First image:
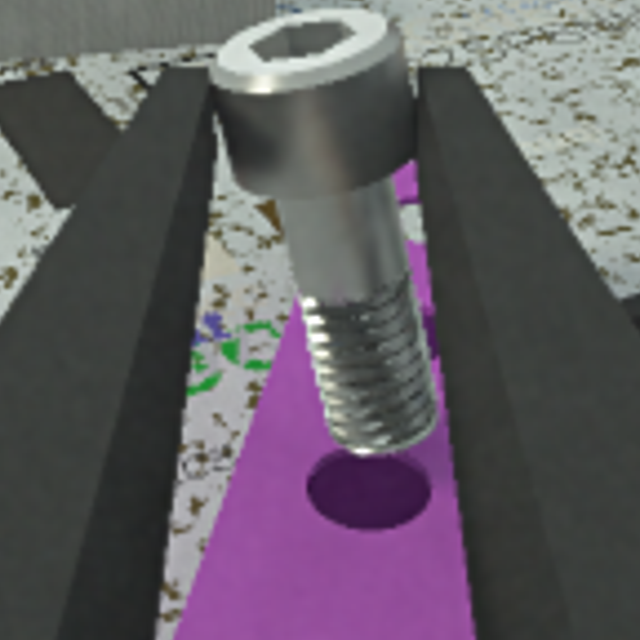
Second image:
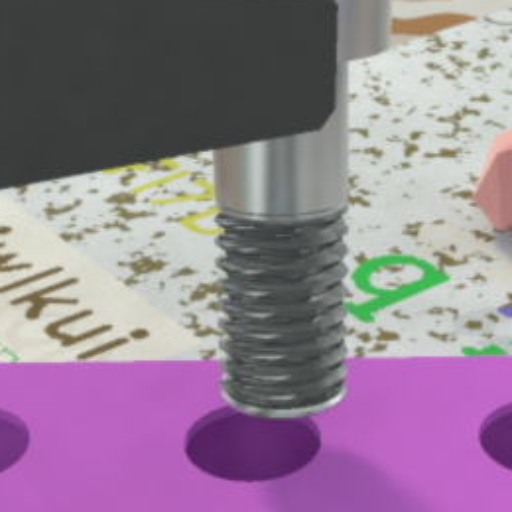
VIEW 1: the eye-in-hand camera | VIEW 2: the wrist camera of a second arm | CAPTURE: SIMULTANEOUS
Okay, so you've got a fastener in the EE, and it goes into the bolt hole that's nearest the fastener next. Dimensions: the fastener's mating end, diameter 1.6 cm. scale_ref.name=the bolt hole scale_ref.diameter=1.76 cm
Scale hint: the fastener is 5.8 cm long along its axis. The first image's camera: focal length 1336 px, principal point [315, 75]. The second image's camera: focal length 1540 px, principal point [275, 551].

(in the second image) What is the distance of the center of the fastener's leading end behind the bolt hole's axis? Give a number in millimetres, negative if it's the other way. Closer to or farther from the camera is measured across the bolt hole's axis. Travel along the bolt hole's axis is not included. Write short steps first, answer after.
The second image: tip at [283, 396], bolt hole at [252, 440]
The first image: tip at [385, 422], bolt hole at [368, 485]
Let g be the gap along the axis, d the offset away from the second image's camera, and s the offset to the right in the second image
s ≈ 4.2 mm
In the second image it looks 5.2 mm out along the axis: 0.82 g + 0.58 d - 0.01 s = 5.2
In the first image it looks 2.1 mm across the axis (right is positive): -1.0 d + 0.08 s = 2.1
Solving: g = 7.6 mm, d = -1.8 mm
So: -1.8

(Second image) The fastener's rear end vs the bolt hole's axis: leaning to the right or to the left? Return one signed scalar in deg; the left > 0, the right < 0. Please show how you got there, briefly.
Tip at [283, 396]
30 mm back along its center line: [280, 152]
If it were straight, that would be at [275, 170]
The difference has a component of 6.4 px to the right
At about 8.87 px/mm, that's 6.4 / 8.87 = 0.7 mm
Its rear end leans asin(0.7 / 30) = 1° that way, so its tip points to the left
So: -1

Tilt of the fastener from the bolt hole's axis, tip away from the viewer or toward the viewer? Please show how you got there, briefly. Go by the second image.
Tip at [283, 396]
30 mm back along its center line: [280, 152]
If it were straight, that would be at [275, 170]
The difference has a component of 23.7 px away from the viewer
At about 3.91 px/mm, that's 23.7 / 3.91 = 6.1 mm
Its rear end leans asin(6.1 / 30) = 12° that way, so its tip points toward the viewer
So: Toward
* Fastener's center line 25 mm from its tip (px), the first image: [351, 267]
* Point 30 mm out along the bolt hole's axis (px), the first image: [372, 302]
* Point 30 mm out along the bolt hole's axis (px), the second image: [241, 227]
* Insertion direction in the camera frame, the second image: [0.03, 0.77, 0.64]
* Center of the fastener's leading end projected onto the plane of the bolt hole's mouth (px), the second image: [285, 447]
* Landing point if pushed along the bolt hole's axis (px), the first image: [383, 466]
